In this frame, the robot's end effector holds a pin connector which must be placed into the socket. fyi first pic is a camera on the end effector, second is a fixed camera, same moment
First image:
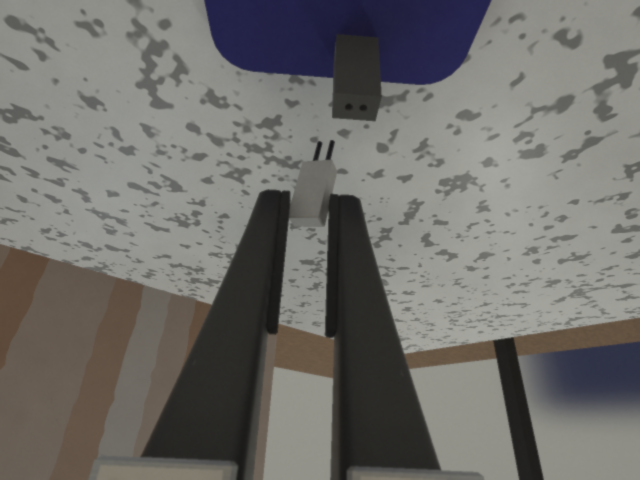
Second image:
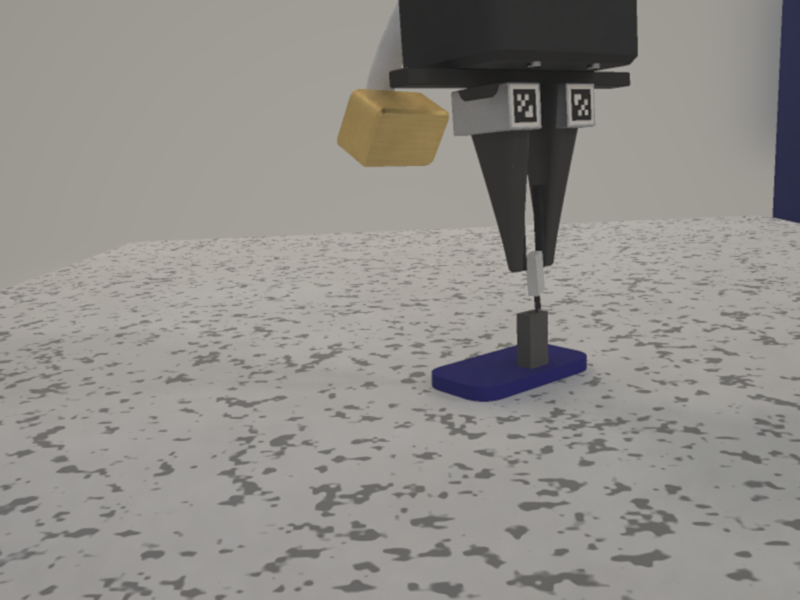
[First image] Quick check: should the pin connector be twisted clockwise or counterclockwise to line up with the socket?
clockwise
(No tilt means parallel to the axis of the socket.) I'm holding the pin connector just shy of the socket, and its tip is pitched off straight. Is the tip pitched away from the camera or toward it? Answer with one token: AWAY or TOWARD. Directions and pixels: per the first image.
TOWARD
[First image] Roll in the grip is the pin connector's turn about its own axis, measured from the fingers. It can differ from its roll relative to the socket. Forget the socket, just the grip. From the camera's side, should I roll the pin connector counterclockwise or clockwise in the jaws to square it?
clockwise
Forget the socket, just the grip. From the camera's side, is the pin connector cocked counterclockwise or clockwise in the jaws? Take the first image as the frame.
counterclockwise
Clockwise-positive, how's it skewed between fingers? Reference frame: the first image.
-23°
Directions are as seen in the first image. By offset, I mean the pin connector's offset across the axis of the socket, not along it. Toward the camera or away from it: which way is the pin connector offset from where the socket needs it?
Away
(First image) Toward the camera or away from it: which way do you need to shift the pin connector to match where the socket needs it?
Toward
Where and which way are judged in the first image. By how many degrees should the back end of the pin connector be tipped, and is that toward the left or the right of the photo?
9°, toward the right.
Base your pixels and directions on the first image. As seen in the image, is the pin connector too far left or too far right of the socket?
Too far left
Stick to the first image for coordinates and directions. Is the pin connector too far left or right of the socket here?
left
